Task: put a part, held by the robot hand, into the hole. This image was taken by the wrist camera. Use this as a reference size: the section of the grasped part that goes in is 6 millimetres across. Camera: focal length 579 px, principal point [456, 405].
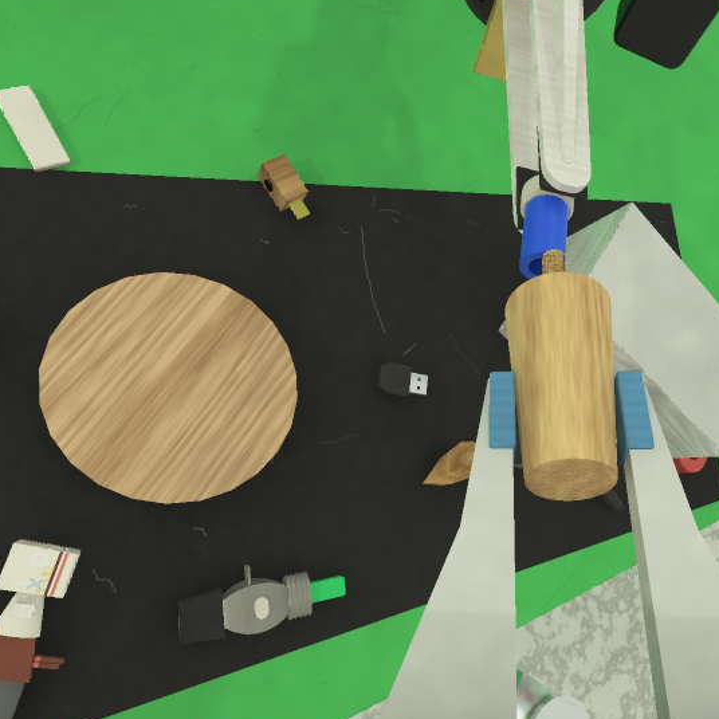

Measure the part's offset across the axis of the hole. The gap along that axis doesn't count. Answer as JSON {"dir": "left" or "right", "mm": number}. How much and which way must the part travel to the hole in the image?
{"dir": "left", "mm": 3}
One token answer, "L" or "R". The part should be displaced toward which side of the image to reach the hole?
L
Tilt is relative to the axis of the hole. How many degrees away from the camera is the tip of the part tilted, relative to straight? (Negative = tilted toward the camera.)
9°
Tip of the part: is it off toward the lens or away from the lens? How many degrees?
Away from the lens, 9°
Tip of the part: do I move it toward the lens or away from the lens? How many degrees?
Toward the lens, 9°
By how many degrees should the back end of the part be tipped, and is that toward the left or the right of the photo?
6°, toward the left.
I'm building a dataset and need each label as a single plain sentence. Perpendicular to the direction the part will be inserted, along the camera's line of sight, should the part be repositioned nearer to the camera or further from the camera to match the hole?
It should be repositioned further from the camera.
